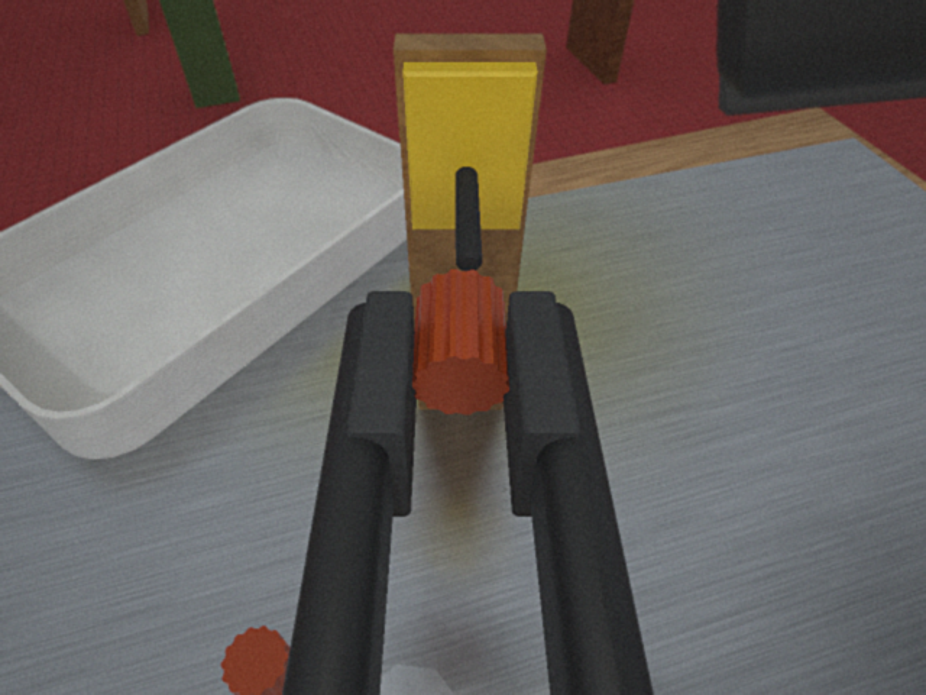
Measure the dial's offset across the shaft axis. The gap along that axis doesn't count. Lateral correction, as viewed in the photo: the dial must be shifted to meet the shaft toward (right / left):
Right
